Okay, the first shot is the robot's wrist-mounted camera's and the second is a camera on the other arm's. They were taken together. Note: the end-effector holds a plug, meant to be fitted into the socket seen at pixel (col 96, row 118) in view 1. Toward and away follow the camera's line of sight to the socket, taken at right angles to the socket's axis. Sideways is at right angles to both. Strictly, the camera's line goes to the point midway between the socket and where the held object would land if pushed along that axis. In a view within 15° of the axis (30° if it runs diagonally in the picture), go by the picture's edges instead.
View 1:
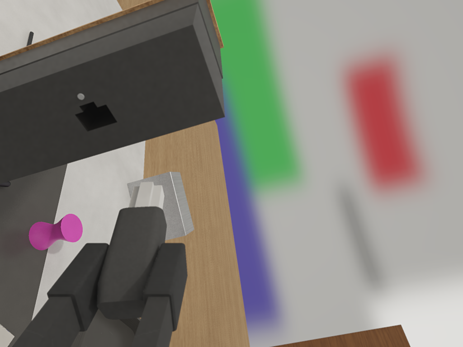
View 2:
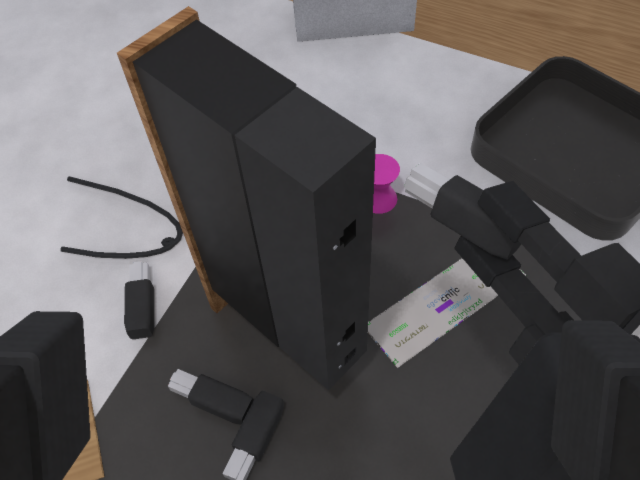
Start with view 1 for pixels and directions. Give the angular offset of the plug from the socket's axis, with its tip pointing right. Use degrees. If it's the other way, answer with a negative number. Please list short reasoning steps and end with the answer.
Tip at (149, 190)
30 mm back along its center line: (137, 252)
If it were straight, that would be at (134, 250)
The difference has a component of 3.4 px right
At about 2.95 px/mm, that's 3.4 / 2.95 = 1.2 mm
Its tail end leans asin(1.2 / 30) = 2° that way, so its tip points left
So: -2
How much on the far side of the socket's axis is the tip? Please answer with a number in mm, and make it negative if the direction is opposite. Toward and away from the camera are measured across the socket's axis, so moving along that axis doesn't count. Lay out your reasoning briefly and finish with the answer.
View 1: tip at (149, 190), socket at (96, 118)
View 2: tip at (412, 177), socket at (349, 233)
Let g be the gap along the axis, d the offset away from view 1's camera, and s the offset to the right in view 1
s ≈ 27.6 mm
In view 1 it looks 14.7 mm out along the axis: 0.58 g + 0.8 d - 0.18 s = 14.7
In view 2 it looks 6.9 mm out along the axis: 0.93 g + 0.36 d - 0.11 s = 6.9
Solving: g = 1.6 mm, d = 23.4 mm
So: 23.4
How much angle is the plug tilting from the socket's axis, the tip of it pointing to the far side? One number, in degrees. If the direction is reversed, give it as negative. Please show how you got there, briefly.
If it were straight, the plug would be seen about 44° from end-on
It's seen about 46° from end-on
Its tail end leans 46 - 44 = 2° to the far side, so its tip points to the near side
So: -2
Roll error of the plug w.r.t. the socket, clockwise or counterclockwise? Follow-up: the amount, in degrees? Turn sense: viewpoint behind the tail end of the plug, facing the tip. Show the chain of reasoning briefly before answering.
Across its tip, its midline runs from (135, 191) to (163, 190)
Matched to the socket, that would run from (137, 194) to (162, 187)
So it's rolled about 17° clockwise
So: Clockwise, 17°
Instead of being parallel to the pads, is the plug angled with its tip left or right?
Left
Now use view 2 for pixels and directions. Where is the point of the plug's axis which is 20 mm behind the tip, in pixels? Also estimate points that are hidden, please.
(453, 201)
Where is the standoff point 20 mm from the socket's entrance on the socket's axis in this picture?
(389, 262)
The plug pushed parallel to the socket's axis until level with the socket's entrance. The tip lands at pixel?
(409, 175)
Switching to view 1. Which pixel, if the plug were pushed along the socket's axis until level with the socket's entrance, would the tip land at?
(150, 188)
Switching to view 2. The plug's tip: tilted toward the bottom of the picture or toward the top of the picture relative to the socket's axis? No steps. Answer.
Down
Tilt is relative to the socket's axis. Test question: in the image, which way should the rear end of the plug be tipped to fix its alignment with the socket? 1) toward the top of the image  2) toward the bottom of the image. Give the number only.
2
